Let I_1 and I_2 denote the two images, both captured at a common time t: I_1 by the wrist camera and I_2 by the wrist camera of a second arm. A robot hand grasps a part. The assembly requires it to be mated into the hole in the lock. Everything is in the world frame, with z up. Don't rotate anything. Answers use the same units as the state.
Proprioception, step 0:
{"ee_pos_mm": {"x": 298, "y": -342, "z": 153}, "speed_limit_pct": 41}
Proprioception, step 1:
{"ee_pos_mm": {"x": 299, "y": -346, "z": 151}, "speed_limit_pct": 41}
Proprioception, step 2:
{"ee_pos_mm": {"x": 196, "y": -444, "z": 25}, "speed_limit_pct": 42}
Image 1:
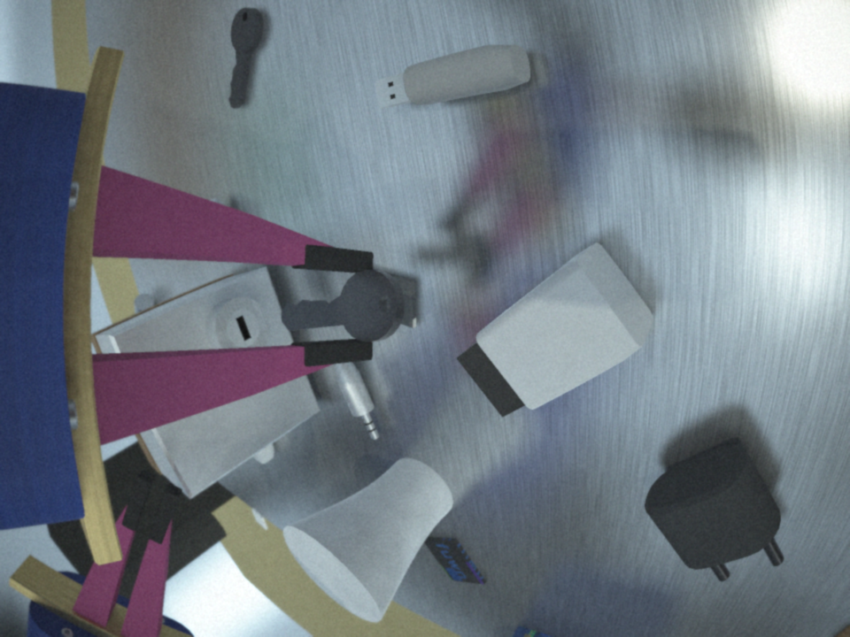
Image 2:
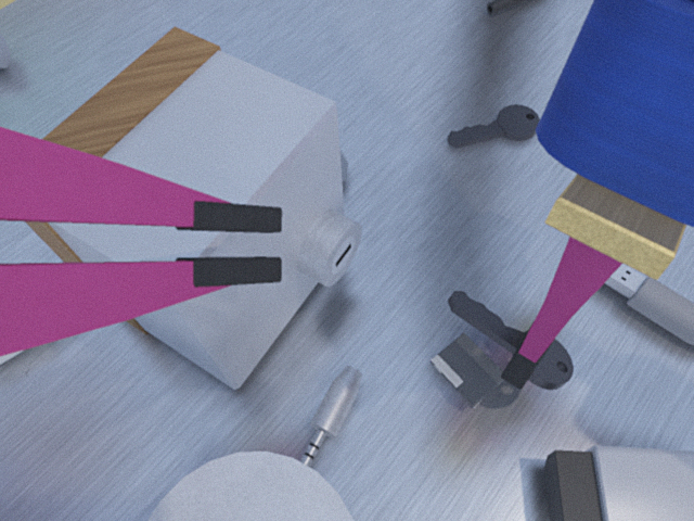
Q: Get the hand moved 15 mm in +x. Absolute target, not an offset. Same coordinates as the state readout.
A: {"x": 211, "y": -444, "z": 25}
